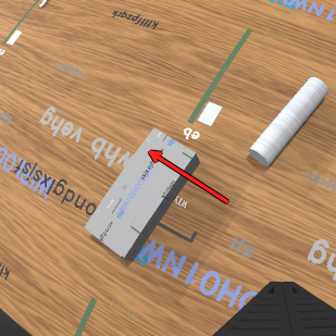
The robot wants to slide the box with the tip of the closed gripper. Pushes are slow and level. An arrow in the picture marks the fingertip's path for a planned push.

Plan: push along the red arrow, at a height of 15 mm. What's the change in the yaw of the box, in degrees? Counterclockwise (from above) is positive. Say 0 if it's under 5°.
40
